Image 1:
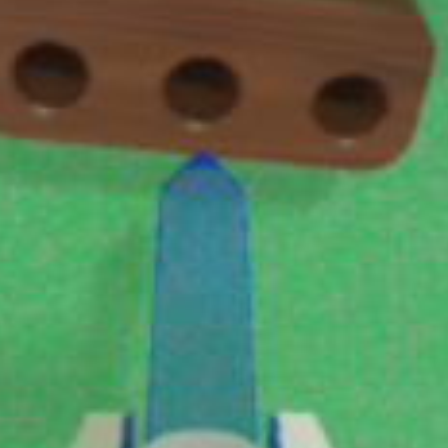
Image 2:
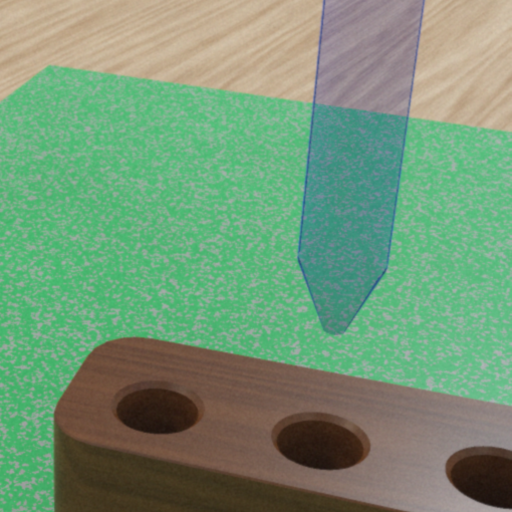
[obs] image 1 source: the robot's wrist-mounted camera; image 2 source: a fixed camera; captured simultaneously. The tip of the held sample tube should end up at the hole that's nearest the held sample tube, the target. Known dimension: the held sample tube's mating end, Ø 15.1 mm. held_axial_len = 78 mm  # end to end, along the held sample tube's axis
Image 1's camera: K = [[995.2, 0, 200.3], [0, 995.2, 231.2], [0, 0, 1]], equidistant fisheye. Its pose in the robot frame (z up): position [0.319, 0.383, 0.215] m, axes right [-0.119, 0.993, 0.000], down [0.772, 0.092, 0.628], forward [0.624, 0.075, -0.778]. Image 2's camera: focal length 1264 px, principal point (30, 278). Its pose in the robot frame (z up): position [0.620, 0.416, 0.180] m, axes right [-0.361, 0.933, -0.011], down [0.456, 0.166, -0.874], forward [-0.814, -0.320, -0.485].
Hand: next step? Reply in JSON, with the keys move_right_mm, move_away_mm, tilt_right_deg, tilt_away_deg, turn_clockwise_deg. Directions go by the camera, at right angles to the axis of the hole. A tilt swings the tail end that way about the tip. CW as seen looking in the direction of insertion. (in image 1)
{"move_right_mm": 0.0, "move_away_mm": 0.2, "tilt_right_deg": 0, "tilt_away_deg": 0, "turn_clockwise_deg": 0}
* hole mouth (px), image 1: (202, 93)
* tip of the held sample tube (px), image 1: (202, 158)
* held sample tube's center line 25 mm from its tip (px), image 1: (201, 244)
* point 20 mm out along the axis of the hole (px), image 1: (202, 148)
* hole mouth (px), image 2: (320, 440)
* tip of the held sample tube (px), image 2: (334, 329)
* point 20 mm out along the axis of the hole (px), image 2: (331, 348)
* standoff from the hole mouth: 23.8 mm
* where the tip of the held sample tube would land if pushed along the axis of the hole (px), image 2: (320, 439)
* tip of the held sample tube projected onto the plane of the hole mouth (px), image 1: (202, 92)
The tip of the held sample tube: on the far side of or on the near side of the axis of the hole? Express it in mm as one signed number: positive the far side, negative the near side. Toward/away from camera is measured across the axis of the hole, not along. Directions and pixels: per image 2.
0.2
